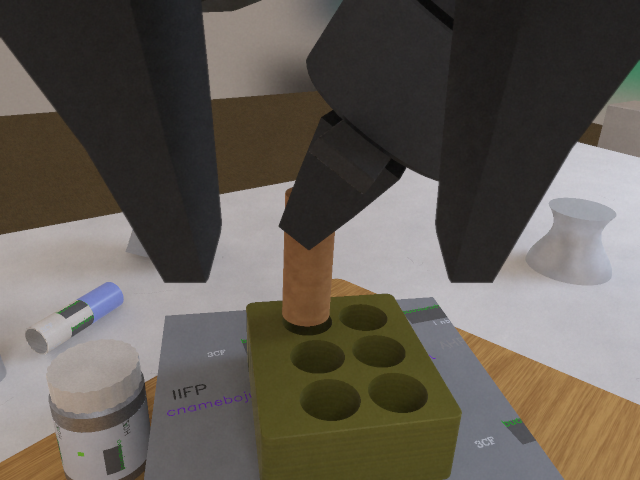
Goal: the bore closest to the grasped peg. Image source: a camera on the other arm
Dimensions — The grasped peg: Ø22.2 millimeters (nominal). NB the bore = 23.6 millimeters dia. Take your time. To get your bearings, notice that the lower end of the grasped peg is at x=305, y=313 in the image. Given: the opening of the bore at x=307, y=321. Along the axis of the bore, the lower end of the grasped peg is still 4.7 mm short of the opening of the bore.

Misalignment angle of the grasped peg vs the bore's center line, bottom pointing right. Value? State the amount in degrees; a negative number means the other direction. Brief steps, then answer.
Bottom at x=305, y=313
30 mm back along its center line: x=308, y=255
If it were straight, that would be at x=307, y=255
The difference has a component of 1.1 px right
At about 2.24 px/mm, that's 1.1 / 2.24 = 0.5 mm
Its rear end leans asin(0.5 / 30) = 1° that way, so its bottom points left
=> -1
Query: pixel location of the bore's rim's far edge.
x=307, y=308
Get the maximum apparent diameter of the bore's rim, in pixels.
50
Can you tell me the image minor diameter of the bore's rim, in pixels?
27
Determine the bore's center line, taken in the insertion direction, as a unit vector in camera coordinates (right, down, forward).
[-0.04, 0.91, 0.42]
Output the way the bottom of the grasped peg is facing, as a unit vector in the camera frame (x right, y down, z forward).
[-0.06, 0.91, 0.41]
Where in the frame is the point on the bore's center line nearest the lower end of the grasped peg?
x=307, y=312
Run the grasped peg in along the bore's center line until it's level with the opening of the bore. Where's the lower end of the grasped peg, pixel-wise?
x=305, y=321
